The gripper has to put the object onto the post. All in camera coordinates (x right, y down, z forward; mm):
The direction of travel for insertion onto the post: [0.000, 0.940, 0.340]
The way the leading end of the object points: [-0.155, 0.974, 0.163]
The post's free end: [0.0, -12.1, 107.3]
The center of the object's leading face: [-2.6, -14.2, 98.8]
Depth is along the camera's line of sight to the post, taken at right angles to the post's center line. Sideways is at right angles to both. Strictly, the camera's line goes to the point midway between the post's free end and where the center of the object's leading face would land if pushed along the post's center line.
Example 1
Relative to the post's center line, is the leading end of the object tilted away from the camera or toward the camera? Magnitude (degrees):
Toward, 10.3 degrees
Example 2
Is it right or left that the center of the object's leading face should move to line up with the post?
Right
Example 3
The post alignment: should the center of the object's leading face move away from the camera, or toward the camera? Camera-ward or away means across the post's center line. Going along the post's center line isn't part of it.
Away
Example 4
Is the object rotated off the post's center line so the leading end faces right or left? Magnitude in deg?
Left, 9.1 degrees
